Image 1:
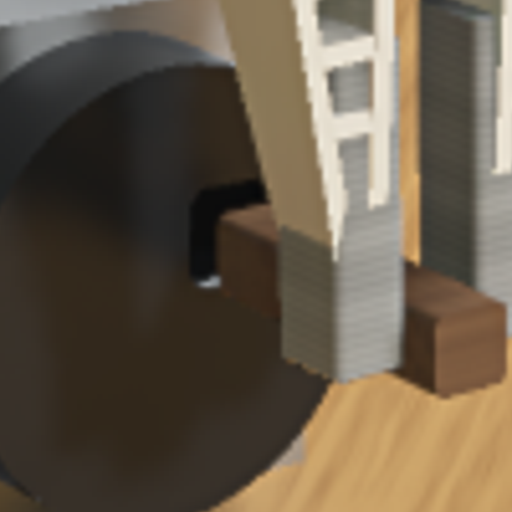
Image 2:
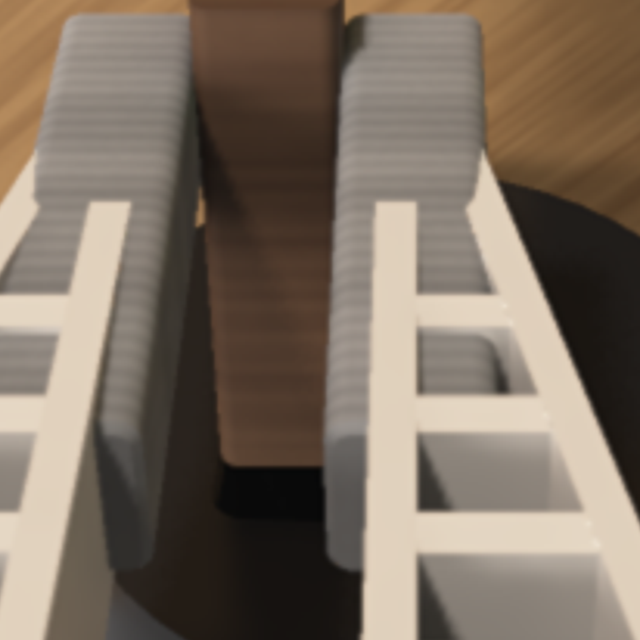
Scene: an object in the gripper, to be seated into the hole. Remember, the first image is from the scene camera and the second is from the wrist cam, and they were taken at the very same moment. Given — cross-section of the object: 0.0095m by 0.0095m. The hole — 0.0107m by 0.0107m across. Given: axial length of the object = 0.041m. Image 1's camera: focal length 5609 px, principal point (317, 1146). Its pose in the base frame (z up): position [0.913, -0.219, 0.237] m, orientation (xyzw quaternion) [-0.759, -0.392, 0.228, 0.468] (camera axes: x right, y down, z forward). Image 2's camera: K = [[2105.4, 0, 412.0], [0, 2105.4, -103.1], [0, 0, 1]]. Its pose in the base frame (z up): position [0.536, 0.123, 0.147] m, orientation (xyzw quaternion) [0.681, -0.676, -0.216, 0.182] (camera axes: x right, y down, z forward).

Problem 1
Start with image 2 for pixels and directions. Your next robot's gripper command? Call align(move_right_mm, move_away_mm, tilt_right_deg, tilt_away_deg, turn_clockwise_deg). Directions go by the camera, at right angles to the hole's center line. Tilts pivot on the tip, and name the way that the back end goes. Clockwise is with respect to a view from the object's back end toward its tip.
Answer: align(0.3, -1.0, 0, 0, 3)
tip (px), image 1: (253, 248)
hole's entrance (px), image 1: (231, 232)
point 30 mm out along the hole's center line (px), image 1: (388, 305)
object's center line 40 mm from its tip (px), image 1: (466, 347)
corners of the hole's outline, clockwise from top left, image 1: (193, 194), (270, 179), (269, 269), (192, 285)
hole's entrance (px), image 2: (294, 459)
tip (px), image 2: (288, 416)
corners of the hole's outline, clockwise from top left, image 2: (232, 404), (370, 409), (360, 518), (215, 513)
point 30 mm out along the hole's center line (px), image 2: (280, 151)
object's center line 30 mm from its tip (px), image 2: (273, 100)
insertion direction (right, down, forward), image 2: [0.00, 0.84, 0.54]
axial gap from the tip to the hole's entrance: 3.6 mm
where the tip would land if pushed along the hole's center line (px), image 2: (290, 449)
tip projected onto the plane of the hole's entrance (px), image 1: (234, 239)
